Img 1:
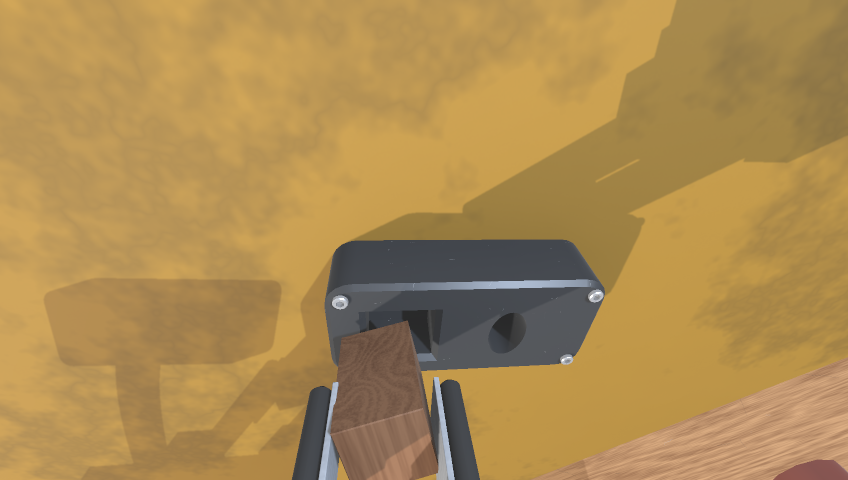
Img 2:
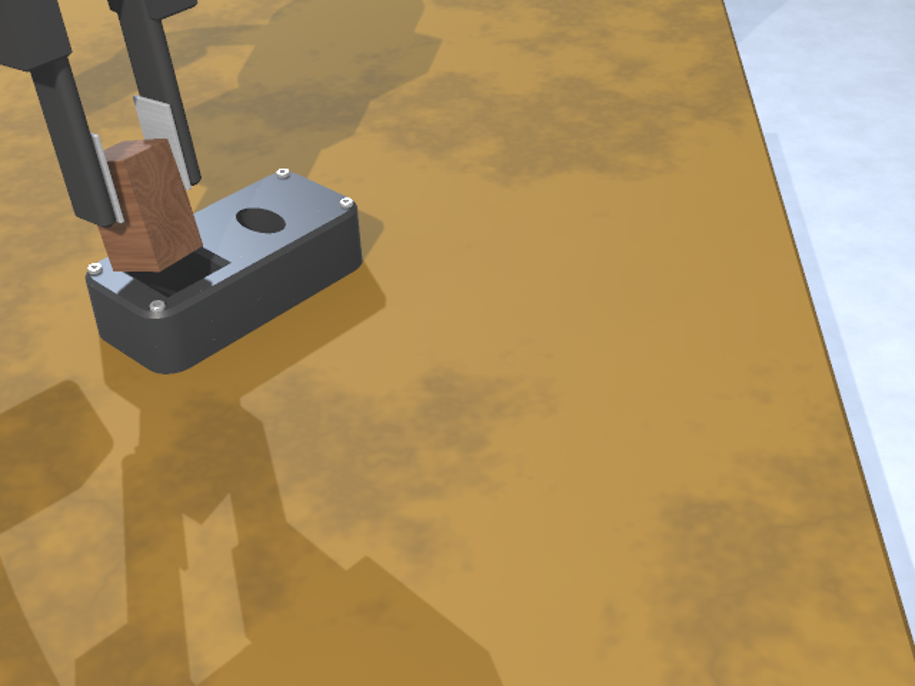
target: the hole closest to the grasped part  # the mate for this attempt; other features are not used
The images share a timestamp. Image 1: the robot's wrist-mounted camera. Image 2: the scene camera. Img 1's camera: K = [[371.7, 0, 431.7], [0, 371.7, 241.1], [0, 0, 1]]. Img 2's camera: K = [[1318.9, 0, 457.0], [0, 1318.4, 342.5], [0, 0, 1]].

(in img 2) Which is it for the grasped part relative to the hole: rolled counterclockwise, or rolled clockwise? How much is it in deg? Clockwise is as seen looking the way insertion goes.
13 degrees counterclockwise
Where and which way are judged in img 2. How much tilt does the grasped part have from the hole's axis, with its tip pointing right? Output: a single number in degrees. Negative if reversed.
7
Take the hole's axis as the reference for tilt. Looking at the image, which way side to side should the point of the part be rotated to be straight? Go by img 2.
Left
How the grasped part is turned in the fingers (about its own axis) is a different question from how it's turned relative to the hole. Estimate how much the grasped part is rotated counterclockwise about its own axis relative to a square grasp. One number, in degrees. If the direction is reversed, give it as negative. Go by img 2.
14
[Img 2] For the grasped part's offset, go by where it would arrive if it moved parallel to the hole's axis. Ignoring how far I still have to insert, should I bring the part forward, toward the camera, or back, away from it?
I should bring it back.
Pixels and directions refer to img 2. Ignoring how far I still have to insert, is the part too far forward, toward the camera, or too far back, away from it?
It's too far forward.
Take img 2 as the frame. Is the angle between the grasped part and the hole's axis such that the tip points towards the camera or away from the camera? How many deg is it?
15 degrees towards
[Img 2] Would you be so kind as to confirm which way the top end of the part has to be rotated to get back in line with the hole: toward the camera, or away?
Toward
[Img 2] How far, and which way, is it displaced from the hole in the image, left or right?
5 mm left
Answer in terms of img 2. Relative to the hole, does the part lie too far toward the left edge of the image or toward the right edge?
It lies too far toward the left edge.
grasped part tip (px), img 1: [383, 355]
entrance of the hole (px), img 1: [400, 338]
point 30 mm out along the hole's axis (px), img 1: [404, 422]
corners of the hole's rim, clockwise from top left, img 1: [365, 316], [436, 313], [431, 357], [367, 360]
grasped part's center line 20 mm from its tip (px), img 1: [385, 399]
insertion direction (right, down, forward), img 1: [-0.10, -0.59, 0.80]
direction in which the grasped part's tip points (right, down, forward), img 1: [-0.16, -0.34, 0.93]
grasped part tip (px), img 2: [158, 258]
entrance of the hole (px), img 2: [174, 265]
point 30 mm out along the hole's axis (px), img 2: [159, 188]
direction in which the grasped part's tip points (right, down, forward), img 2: [0.22, 0.90, 0.39]
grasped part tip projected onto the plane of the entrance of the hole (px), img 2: [161, 274]
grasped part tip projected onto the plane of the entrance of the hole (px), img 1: [383, 340]
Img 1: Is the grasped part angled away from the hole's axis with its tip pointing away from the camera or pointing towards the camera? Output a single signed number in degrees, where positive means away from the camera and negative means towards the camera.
16
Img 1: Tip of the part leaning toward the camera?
No
